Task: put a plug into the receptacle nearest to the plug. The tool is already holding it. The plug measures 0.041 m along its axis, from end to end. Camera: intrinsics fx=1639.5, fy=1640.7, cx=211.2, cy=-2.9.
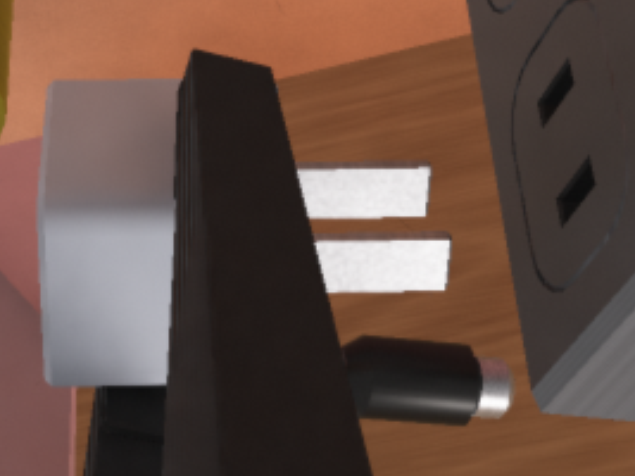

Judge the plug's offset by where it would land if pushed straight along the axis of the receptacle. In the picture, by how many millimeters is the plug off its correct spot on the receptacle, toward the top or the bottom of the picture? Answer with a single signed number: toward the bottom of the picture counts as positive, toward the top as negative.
+10 mm

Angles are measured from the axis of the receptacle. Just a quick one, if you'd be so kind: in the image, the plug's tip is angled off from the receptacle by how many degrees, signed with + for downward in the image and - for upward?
-8°

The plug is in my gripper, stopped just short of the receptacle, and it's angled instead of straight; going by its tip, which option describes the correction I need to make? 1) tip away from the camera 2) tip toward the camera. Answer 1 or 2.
1

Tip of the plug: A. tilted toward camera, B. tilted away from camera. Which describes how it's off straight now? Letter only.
A

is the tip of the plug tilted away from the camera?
no

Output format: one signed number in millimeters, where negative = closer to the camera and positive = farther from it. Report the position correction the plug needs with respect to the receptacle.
-1
